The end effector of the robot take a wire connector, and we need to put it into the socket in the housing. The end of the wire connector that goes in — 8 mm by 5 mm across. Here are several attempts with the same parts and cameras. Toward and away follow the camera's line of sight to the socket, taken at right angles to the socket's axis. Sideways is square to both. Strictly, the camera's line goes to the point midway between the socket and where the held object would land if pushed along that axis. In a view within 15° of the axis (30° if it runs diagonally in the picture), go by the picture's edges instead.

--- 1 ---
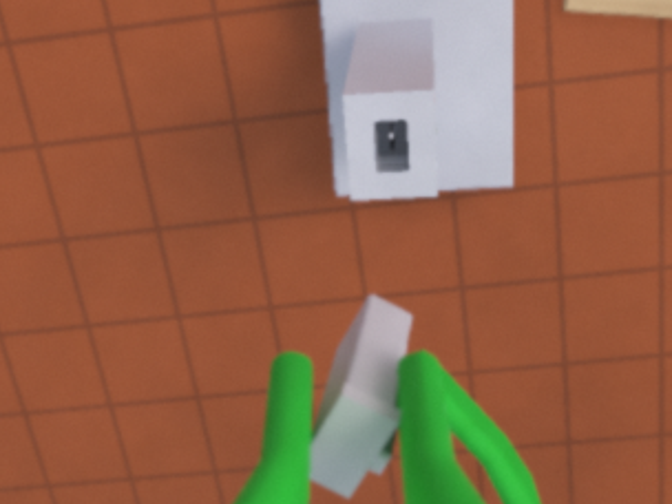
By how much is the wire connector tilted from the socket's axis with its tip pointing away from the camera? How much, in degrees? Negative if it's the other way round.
-1

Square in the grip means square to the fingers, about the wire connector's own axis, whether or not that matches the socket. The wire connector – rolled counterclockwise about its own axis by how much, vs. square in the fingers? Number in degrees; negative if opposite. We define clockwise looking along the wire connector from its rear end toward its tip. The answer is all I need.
-27

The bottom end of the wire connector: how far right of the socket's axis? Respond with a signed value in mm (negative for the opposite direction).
-0.3
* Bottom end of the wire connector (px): [374, 332]
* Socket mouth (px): [391, 146]
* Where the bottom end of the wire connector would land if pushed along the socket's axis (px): [390, 131]
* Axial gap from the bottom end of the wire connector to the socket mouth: 67.2 mm

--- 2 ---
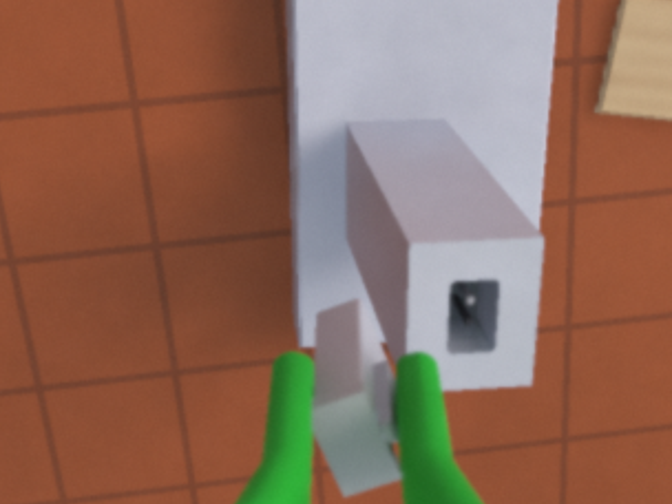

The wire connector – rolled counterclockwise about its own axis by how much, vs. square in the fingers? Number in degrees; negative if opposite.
21

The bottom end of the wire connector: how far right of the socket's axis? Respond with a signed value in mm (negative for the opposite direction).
-12.3
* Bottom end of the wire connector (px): [351, 336]
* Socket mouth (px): [473, 317]
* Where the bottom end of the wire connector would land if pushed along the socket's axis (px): [350, 334]
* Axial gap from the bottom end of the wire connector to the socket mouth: 0.5 mm

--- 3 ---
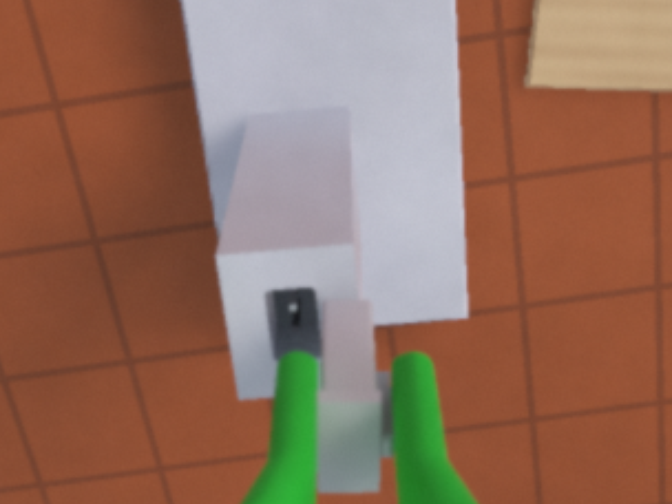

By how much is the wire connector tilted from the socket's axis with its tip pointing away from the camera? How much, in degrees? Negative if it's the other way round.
-1

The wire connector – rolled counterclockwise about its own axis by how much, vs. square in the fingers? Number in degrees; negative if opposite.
0

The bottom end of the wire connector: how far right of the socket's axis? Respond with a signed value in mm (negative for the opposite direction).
5.5
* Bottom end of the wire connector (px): [347, 332]
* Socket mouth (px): [293, 324]
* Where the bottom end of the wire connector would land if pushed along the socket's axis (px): [347, 327]
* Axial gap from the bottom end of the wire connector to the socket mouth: 1.2 mm

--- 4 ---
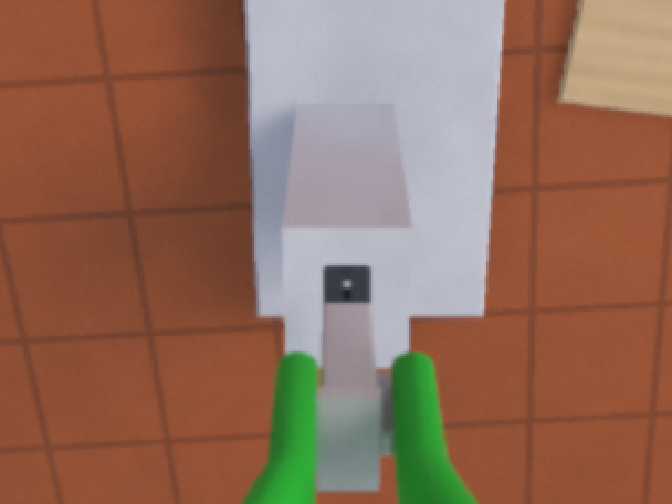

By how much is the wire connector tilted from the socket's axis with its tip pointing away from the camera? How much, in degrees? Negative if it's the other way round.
0

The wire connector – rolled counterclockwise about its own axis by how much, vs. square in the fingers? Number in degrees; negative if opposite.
0

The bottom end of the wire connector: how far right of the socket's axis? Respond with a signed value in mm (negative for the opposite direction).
0.0
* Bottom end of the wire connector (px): [347, 336]
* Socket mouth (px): [347, 300]
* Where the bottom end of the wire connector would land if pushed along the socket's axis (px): [347, 300]
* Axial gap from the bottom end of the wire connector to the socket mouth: 9.0 mm

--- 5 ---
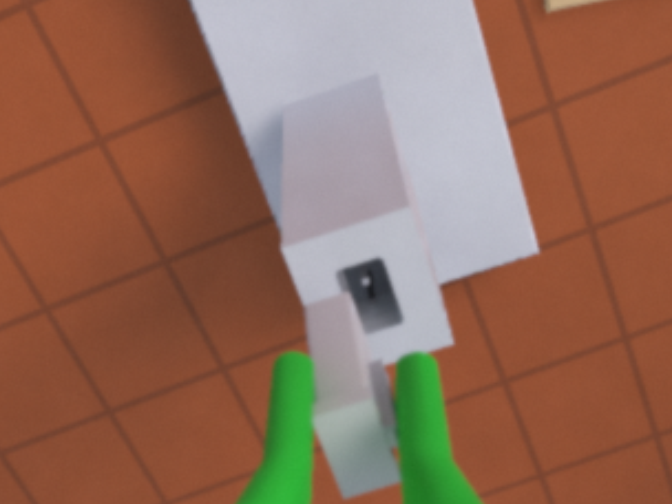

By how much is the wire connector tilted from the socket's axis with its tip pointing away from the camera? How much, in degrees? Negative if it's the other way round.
-2

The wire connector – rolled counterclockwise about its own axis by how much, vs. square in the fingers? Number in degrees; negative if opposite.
18

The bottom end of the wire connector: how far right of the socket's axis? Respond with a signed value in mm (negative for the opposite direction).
-3.7
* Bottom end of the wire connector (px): [337, 329]
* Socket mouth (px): [370, 297]
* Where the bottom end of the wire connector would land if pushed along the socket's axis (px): [335, 307]
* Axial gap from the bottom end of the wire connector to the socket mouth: 4.8 mm

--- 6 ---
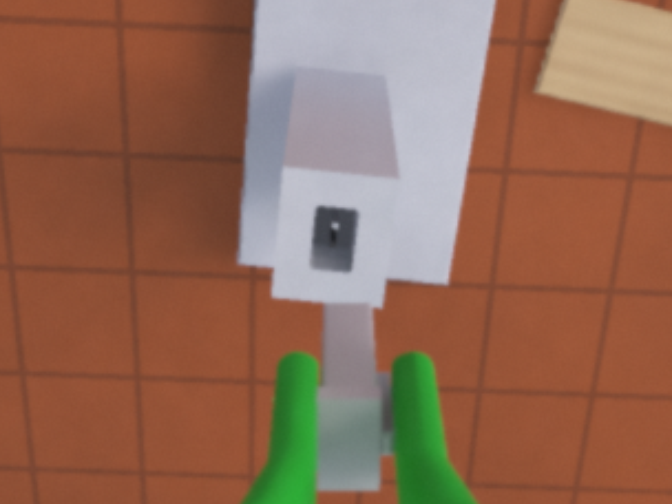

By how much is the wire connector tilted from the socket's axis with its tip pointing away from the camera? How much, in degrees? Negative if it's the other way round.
0

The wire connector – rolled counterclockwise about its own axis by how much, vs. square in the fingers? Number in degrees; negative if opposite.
0

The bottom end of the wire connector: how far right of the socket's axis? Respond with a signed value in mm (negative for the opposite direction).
1.5
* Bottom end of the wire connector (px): [347, 336]
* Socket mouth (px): [334, 239]
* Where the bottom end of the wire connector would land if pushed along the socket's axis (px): [346, 247]
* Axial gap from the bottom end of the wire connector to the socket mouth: 24.1 mm

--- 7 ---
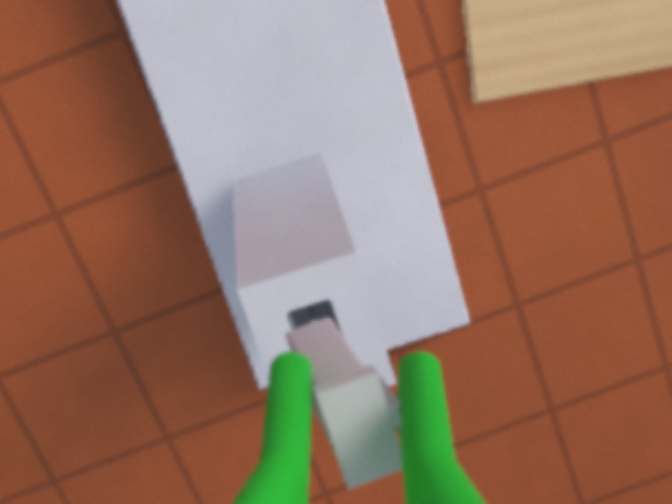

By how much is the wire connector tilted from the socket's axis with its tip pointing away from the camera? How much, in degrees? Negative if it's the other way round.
4

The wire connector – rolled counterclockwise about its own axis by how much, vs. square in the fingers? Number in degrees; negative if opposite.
17

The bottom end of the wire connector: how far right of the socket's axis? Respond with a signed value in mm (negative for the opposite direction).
-0.5
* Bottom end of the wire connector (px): [318, 358]
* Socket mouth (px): [318, 337]
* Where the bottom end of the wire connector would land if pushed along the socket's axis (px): [310, 317]
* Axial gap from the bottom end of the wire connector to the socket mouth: 11.8 mm

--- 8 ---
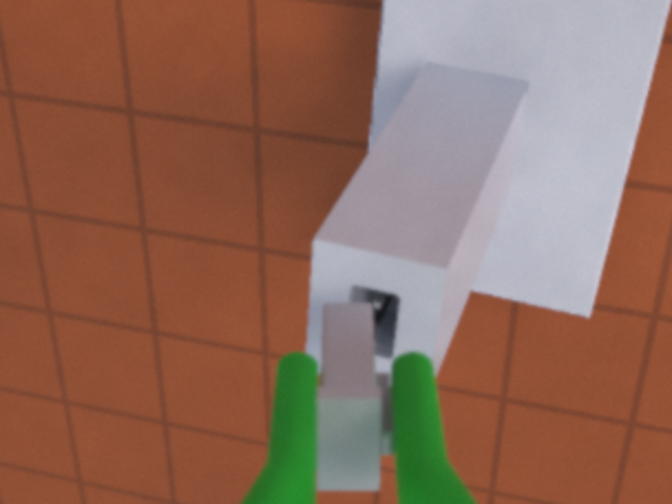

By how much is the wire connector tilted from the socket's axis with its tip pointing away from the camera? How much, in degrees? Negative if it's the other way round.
14

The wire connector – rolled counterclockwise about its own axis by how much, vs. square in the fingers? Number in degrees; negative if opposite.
0

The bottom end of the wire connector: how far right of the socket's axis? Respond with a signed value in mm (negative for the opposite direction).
-1.6
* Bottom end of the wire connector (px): [347, 336]
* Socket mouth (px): [372, 322]
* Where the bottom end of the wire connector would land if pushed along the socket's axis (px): [354, 322]
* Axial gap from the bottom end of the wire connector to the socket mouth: 2.7 mm
